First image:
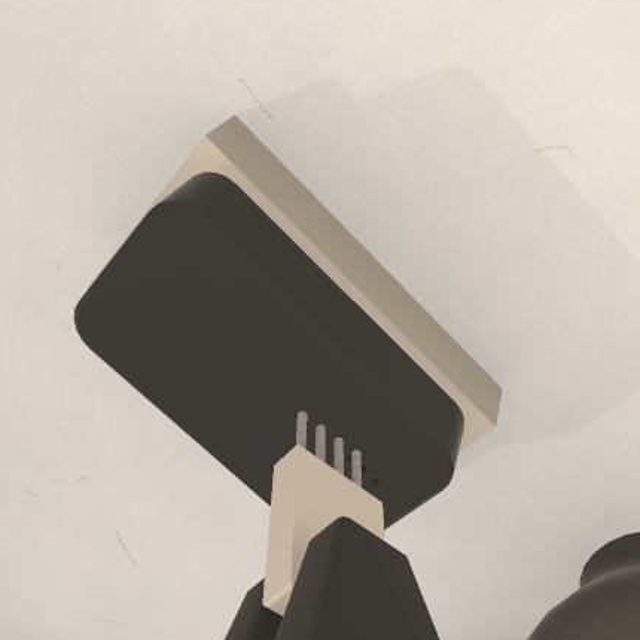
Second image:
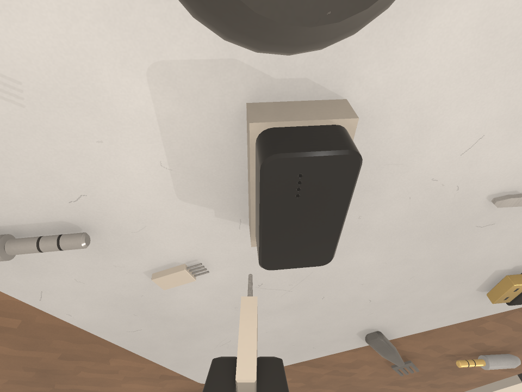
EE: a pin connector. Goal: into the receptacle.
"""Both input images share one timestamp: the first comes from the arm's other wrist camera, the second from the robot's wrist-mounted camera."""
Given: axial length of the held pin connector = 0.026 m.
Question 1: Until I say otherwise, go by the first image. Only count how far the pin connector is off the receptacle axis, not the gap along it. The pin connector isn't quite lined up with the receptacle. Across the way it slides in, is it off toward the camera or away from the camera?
toward
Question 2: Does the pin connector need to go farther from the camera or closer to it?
Farther from the camera, by 19.1 mm.
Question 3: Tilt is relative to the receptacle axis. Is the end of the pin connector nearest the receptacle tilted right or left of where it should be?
left
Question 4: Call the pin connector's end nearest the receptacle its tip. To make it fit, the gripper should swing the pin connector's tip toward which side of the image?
Right
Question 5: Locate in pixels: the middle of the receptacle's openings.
[357, 464]
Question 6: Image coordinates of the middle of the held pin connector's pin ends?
[329, 434]
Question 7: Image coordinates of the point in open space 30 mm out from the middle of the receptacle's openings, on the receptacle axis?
[299, 610]
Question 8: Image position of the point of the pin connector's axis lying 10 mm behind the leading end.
[329, 497]
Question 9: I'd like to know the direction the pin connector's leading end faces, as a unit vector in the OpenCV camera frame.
[-0.01, -0.66, 0.75]
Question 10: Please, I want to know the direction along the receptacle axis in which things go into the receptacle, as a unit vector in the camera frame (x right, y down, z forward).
[0.23, -0.58, 0.78]
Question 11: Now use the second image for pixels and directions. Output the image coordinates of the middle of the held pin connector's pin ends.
[250, 286]
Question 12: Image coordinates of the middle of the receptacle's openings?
[299, 186]
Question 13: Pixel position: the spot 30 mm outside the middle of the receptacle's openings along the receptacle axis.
[326, 281]
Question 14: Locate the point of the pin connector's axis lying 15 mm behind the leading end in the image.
[248, 341]
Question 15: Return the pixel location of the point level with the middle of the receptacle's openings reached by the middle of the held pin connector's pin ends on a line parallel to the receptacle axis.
[244, 218]
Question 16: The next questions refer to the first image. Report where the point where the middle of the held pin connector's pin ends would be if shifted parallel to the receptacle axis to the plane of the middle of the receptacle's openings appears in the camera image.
[373, 340]
